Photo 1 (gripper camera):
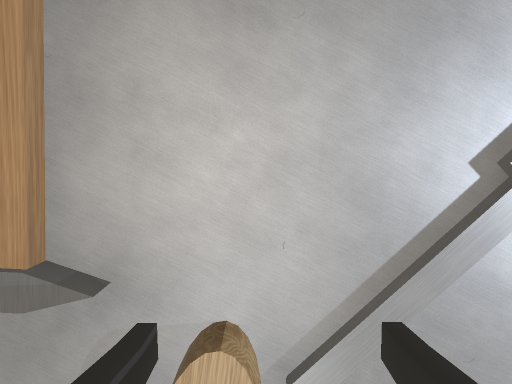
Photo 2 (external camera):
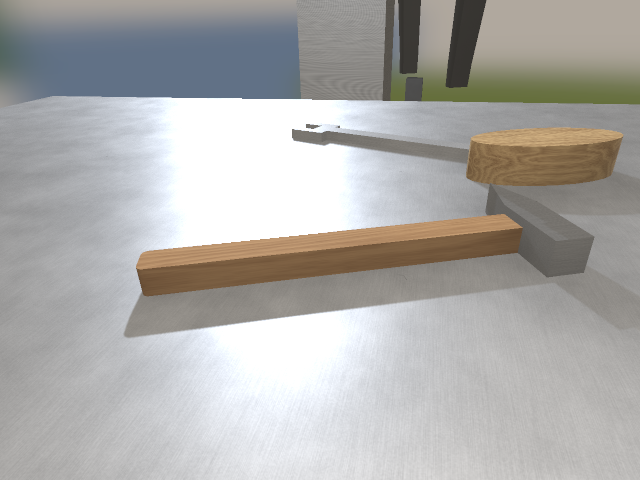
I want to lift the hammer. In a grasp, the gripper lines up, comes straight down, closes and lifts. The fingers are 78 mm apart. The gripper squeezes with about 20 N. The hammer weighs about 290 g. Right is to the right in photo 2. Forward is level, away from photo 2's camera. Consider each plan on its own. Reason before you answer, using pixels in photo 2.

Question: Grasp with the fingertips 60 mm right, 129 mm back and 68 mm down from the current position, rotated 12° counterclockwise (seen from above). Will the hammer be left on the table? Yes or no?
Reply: Open fingertips: [516, 202] and [631, 251]
Their height above the table: 10 mm
Way in: clear.
Between the pads: nothing. They close 4 mm to the side of it.
Answer: Yes

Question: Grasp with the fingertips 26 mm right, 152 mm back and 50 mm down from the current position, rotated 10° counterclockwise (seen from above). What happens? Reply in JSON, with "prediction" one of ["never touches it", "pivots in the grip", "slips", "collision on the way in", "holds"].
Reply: Open fingertips: [482, 191] and [599, 245]
Their height above the table: 28 mm
Way in: clear.
Between the pads: nothing. They close 6 mm short of it.
Answer: {"prediction": "never touches it"}

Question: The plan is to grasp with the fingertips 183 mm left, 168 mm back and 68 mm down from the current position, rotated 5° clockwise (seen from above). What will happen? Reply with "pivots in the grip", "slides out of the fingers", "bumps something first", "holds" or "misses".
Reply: Open fingertips: [158, 235] and [127, 311]
Their height above the table: 10 mm
Way in: clear.
The fingers overlap it by 6 mm from their tips.
Width at the pads: 19 mm
Once gripped, the pads press on it head-on.
Weight: about 290 g
Center of mass: [505, 232], 203 mm horizontally from the middle of where it's gripped
That's more twist than the pads can resist.
Answer: pivots in the grip
